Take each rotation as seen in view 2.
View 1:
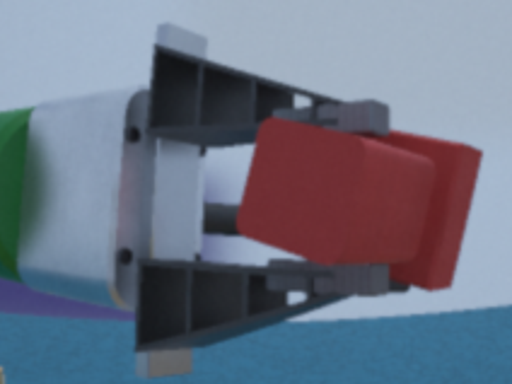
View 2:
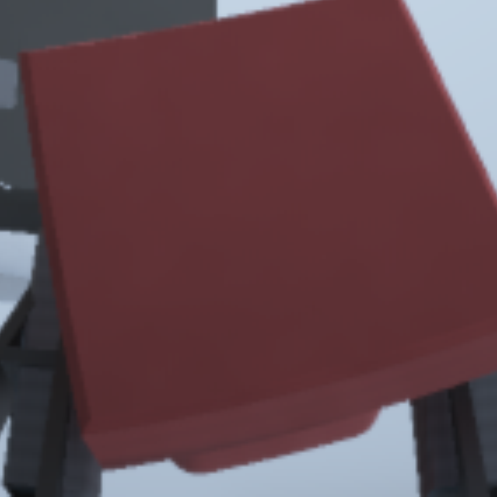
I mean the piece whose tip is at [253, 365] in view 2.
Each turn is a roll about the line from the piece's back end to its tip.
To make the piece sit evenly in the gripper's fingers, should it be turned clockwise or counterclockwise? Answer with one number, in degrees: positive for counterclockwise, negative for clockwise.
-14
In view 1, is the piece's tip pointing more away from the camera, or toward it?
toward
